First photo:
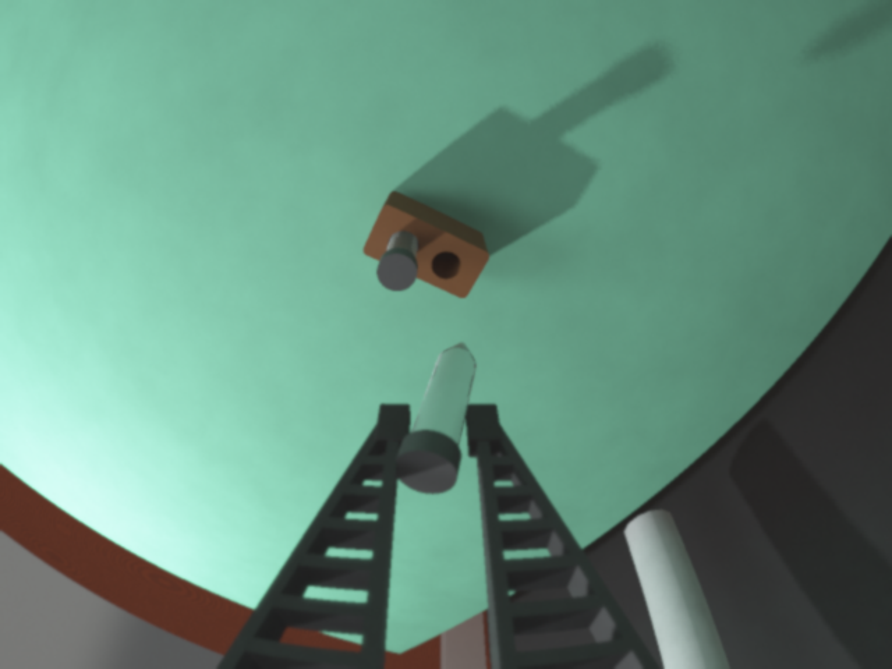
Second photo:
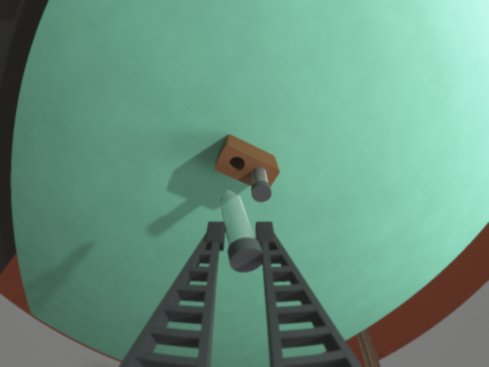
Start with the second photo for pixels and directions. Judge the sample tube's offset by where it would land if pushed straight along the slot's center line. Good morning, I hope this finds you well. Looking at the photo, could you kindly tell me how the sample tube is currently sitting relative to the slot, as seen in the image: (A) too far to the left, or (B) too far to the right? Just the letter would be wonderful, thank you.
A
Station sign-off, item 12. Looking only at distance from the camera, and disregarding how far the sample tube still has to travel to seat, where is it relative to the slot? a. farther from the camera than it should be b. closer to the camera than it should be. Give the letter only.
b
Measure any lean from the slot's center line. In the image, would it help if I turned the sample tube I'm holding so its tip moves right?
Yes
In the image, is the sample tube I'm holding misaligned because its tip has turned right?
No
